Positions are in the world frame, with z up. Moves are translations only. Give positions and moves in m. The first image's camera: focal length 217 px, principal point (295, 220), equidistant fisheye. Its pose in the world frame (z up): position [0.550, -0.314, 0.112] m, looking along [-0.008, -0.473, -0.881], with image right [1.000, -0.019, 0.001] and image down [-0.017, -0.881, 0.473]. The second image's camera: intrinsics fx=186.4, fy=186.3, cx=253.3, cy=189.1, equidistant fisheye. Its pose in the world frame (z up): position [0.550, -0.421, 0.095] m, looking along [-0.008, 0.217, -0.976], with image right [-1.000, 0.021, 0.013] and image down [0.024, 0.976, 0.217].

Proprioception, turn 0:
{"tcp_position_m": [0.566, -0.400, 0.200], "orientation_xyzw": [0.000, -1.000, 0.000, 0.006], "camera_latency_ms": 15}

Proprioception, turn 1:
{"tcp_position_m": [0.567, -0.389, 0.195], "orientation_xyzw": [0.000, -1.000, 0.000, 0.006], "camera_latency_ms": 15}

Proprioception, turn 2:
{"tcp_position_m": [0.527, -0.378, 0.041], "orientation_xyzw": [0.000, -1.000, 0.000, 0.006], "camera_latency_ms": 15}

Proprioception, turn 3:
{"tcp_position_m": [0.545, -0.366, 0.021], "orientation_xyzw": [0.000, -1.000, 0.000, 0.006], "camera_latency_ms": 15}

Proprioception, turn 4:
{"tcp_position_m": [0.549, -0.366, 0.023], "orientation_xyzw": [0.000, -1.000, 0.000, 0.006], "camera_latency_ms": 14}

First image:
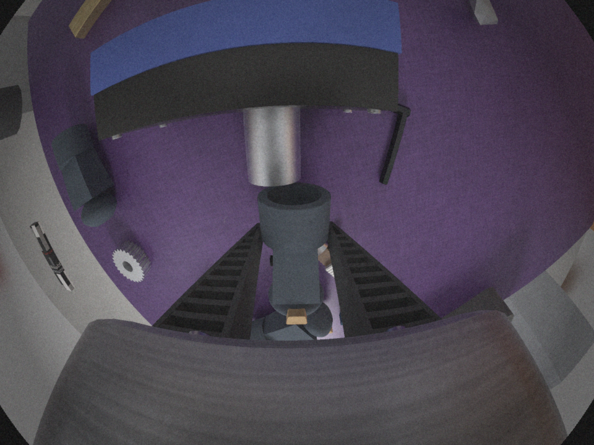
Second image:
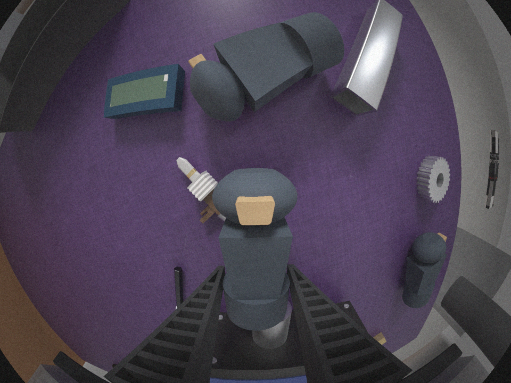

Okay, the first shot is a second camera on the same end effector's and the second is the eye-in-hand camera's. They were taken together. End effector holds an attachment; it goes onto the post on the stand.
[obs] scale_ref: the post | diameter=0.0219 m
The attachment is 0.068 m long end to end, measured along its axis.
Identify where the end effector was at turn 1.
[0.567, -0.389, 0.195]
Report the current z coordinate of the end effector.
0.023
